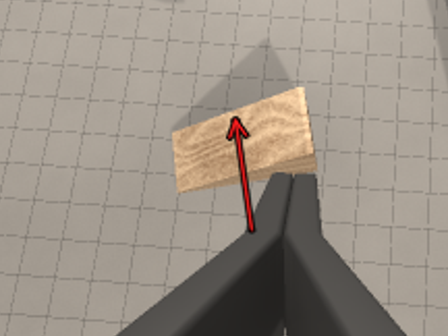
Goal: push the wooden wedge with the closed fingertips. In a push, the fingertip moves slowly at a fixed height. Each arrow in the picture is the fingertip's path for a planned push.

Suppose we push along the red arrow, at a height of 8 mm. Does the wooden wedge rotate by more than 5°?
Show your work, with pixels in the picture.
The push goes from (251, 230) to (235, 120).
In the picture, it goes mostly up.
The center of mass is at (260, 142).
The push's line passes left of the center of mass.
Pushing up, left of the center of mass, turns it clockwise.
Answer: Yes
